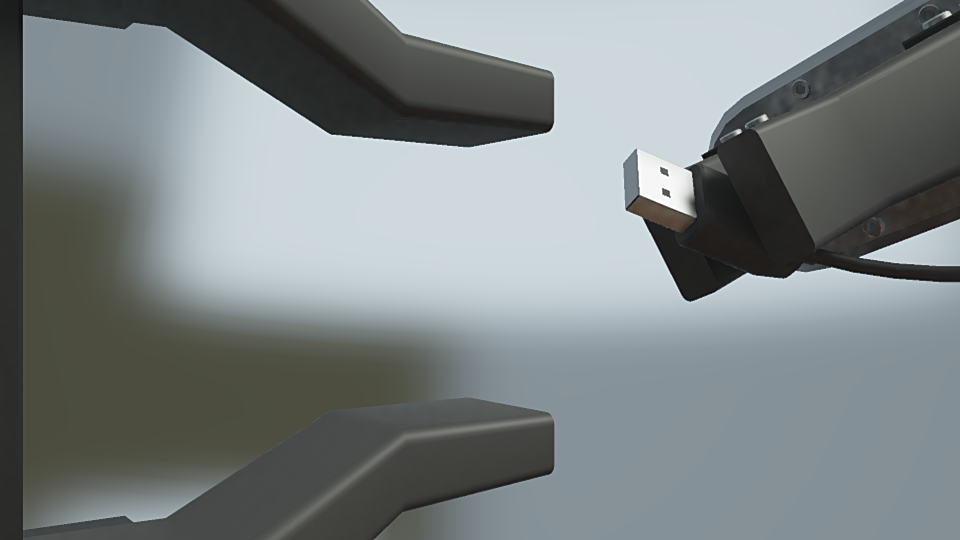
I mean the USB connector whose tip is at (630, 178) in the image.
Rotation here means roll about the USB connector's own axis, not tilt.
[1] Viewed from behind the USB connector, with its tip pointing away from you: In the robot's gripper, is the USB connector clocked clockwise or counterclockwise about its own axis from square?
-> clockwise

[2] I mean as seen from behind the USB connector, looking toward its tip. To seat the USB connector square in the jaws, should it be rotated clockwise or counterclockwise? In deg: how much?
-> 14° counterclockwise

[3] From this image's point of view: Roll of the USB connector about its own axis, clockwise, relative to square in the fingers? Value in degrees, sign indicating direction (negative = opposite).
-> -14

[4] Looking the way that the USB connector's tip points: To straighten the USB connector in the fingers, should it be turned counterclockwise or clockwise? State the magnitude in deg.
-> 14° counterclockwise

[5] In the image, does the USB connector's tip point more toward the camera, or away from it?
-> toward
